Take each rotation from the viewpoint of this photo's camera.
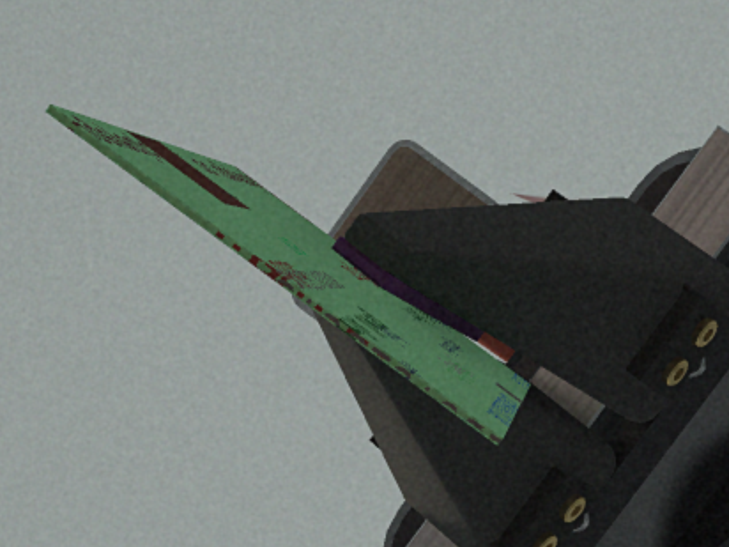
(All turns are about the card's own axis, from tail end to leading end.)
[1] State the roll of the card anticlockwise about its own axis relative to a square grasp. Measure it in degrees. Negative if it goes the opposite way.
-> 0.0
